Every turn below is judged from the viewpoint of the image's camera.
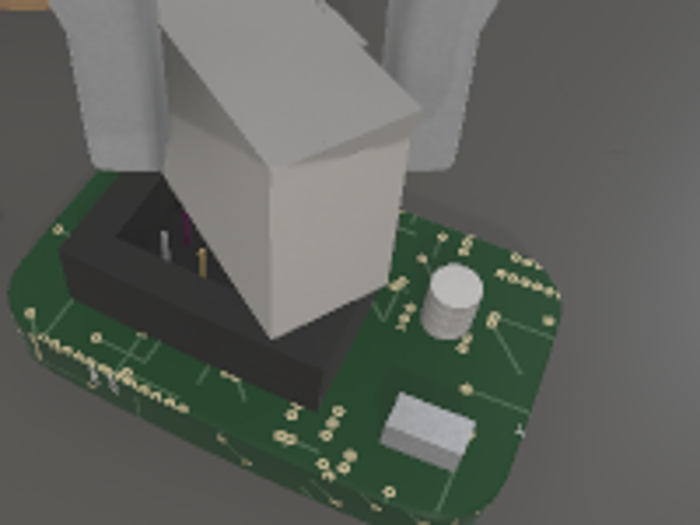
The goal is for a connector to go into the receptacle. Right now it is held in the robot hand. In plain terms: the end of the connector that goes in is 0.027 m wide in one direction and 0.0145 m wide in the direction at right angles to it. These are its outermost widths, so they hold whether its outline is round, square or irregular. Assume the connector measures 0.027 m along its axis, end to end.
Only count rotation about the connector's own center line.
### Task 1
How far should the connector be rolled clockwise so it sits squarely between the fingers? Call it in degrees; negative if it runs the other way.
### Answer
29
